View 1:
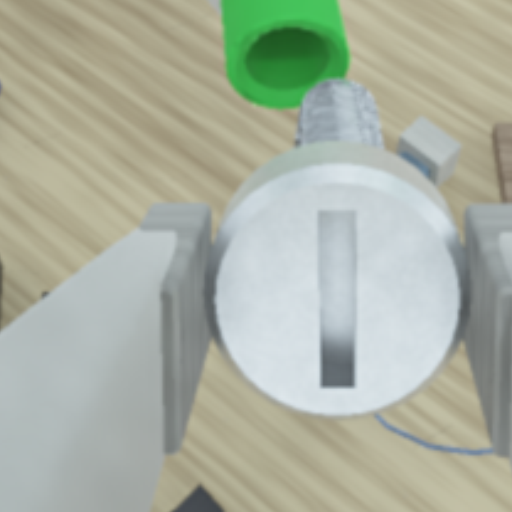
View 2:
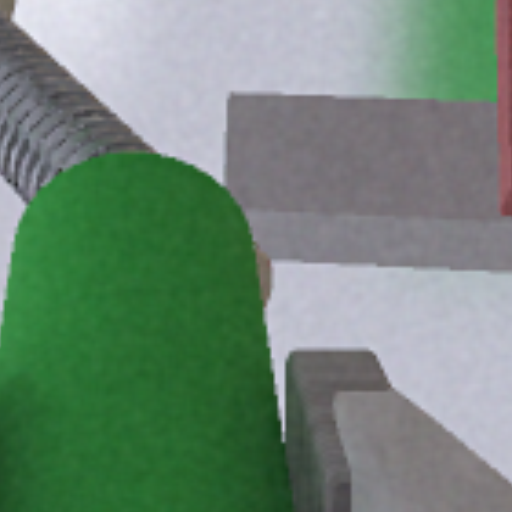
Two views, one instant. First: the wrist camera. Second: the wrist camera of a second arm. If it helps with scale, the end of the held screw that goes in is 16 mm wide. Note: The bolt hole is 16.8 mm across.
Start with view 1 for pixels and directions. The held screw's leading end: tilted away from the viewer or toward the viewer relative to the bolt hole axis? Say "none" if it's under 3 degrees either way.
away
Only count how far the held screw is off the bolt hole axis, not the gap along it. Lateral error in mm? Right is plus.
8 mm
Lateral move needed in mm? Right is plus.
-8 mm
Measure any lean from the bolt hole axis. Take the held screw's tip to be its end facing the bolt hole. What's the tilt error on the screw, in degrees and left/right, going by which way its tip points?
4° right
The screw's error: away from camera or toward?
Away from the camera.
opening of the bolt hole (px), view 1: [288, 66]
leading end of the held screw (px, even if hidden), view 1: [338, 116]
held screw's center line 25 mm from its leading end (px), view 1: [337, 150]
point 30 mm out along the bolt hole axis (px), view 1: [306, 184]
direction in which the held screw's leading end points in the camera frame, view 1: [0.01, -0.14, 0.99]
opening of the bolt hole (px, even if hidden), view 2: [133, 258]
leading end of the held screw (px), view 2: [218, 307]
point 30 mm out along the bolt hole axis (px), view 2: [133, 131]
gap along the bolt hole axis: 6 mm
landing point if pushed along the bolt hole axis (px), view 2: [221, 336]
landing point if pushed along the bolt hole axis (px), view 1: [334, 96]
